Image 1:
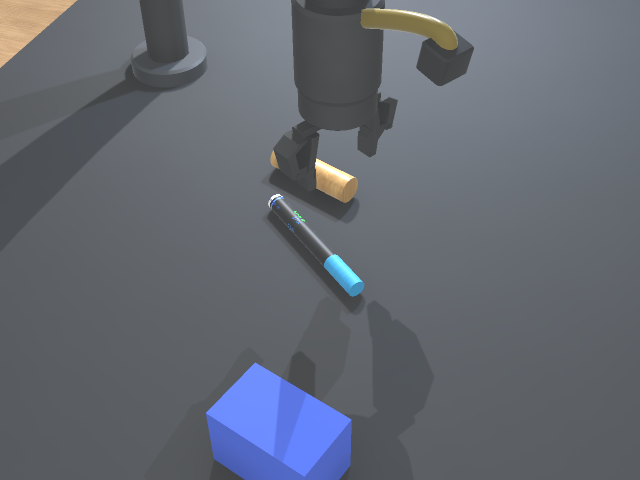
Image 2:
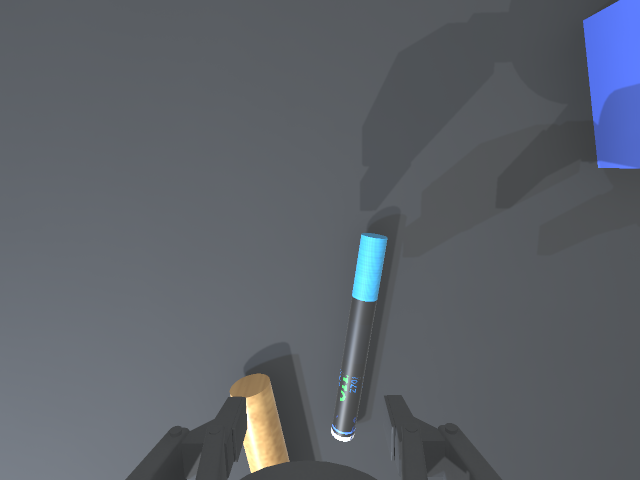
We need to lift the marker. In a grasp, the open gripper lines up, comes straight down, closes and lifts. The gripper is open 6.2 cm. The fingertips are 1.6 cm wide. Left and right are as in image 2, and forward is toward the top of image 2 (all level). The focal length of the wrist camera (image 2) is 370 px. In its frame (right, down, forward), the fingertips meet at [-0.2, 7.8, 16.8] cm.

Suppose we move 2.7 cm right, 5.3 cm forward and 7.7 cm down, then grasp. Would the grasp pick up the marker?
Yes

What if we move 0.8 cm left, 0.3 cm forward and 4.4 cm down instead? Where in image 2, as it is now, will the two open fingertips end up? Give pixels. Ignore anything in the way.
[248, 357] and [357, 356]

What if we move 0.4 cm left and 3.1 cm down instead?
[250, 374] and [366, 372]

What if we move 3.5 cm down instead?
[259, 370] and [373, 369]

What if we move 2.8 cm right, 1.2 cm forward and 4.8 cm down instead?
[311, 339] and [419, 337]

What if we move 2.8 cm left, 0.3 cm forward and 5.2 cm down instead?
[216, 349] and [321, 348]

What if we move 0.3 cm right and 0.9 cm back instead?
[253, 429] and [388, 428]

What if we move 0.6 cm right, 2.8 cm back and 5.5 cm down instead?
[275, 394] and [376, 392]
